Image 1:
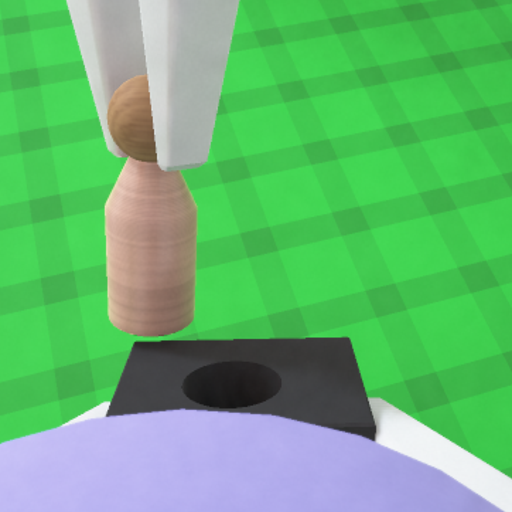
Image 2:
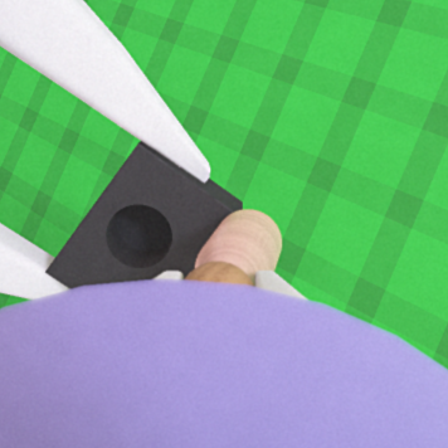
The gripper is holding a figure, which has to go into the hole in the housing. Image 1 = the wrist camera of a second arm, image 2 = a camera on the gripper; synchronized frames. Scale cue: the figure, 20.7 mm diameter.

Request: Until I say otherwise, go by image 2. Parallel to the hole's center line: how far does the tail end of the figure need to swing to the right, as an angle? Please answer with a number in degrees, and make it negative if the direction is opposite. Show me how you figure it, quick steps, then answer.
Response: Leading end at (249, 241)
30 mm back along its center line: (231, 274)
If it were straight, that would be at (249, 276)
The difference has a component of 17.6 px to the left
At about 3.76 px/mm, that's 17.6 / 3.76 = 4.7 mm
Its tail end leans asin(4.7 / 30) = 9° that way, so its leading end points to the right
Final answer: 9
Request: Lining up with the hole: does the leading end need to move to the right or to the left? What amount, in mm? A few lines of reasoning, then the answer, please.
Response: Leading end at (249, 241), hole at (139, 236)
Gap along the axis ≈ 4.1 mm
Pushed straight in, it lands at (249, 237)
Its miss has a component of 106.2 px to the right
Scale that way ≈ 3.16 px/mm
Offset = 106.2 / 3.16 = 33.6 mm
Final answer: left, 33.6 mm
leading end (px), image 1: (152, 315)
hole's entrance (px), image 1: (232, 383)
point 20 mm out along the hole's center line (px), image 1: (229, 294)
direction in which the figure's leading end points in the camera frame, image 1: [-0.08, 0.89, 0.45]
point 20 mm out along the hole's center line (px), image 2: (127, 257)
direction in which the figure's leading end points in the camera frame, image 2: [0.14, -0.14, 0.98]
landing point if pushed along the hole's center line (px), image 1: (153, 330)
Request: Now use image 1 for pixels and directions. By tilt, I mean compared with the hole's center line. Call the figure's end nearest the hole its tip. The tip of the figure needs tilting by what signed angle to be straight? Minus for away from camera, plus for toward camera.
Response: +8°
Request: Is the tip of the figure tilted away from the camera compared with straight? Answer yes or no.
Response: yes
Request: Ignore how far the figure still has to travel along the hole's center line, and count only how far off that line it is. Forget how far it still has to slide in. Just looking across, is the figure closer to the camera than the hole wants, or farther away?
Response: farther away
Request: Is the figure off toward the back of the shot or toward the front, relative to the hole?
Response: Toward the back
